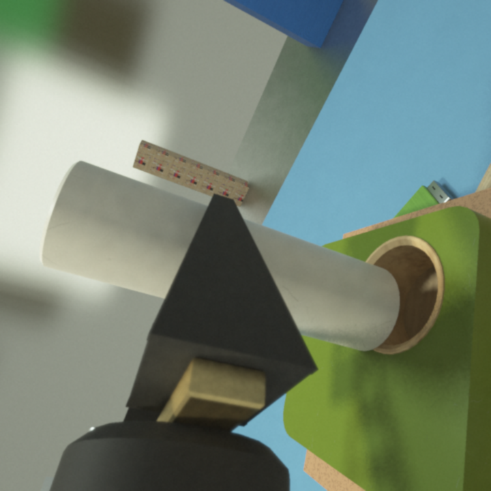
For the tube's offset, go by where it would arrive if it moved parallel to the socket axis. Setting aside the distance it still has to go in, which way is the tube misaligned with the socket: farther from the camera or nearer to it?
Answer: Farther

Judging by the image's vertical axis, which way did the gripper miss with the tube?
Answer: Down
